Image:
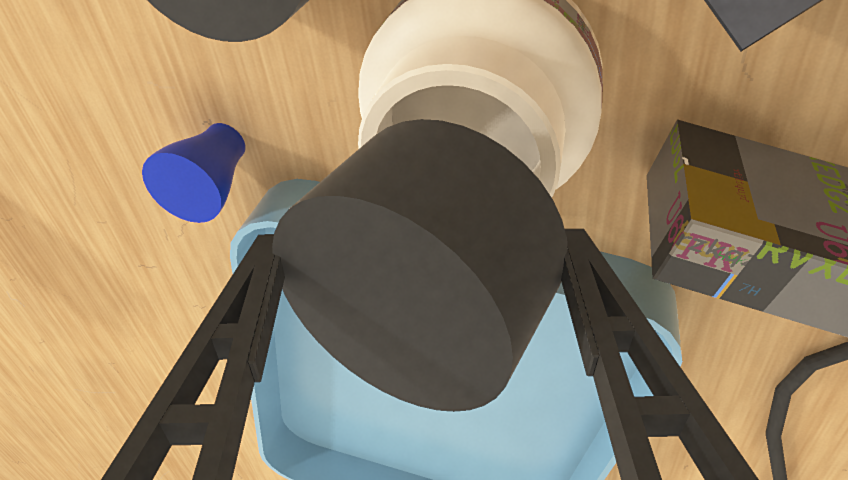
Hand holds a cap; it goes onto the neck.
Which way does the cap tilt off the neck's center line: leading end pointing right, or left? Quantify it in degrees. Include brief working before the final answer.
Leading end at (452, 227)
20 mm back along its center line: (406, 284)
If it were straight, that would be at (431, 291)
The difference has a component of 25.8 px left
At about 5.12 px/mm, that's 25.8 / 5.12 = 5.0 mm
Its rear end leans asin(5.0 / 20) = 14° that way, so its leading end points right
Answer: Right, 14°

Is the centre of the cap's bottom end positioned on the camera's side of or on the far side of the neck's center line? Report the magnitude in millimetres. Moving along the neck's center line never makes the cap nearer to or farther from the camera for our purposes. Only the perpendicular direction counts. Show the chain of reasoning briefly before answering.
Leading end at (452, 227), neck at (455, 164)
Gap along the axis ≈ 16.1 mm
Pushed straight on, it lands at (466, 185)
Its miss has a component of 16.9 px away from the camera
Scale that way ≈ 3.47 px/mm
Offset = 16.9 / 3.47 = 4.9 mm
Answer: Far side, 4.9 mm

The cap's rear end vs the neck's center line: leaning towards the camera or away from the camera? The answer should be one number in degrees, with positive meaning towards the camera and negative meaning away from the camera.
-4

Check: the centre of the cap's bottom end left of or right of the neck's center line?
Right
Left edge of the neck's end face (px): (362, 132)
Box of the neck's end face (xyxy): [361, 71, 555, 240]
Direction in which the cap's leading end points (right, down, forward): [0.49, -0.58, 0.65]
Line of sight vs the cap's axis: 46°
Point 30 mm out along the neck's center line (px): (424, 247)
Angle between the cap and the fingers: 30°
